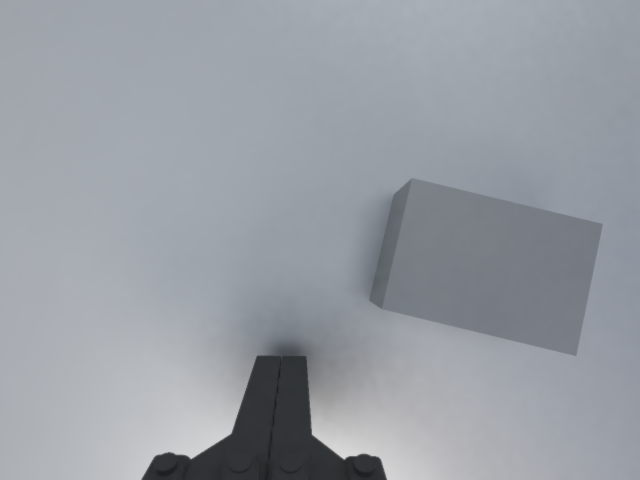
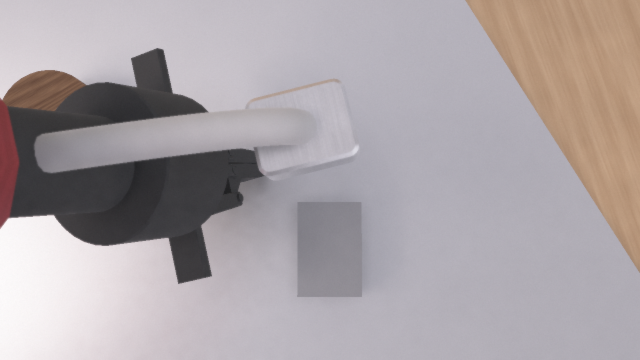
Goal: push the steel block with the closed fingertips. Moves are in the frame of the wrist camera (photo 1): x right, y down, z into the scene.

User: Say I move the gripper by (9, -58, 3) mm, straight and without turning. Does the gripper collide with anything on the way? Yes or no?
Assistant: No
